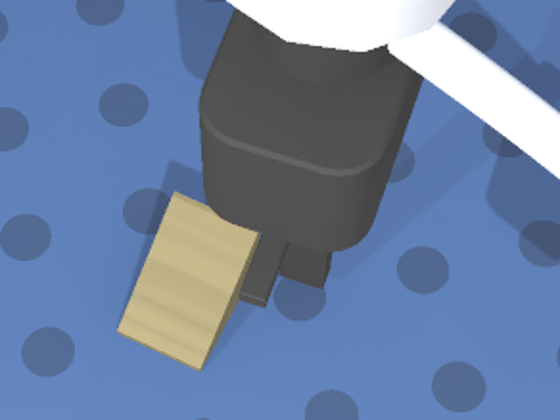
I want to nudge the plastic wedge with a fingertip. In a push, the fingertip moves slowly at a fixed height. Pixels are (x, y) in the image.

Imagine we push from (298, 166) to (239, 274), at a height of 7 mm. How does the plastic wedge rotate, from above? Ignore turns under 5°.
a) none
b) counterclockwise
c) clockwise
c

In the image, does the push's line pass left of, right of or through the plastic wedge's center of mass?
Right of it

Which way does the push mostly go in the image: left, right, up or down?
down
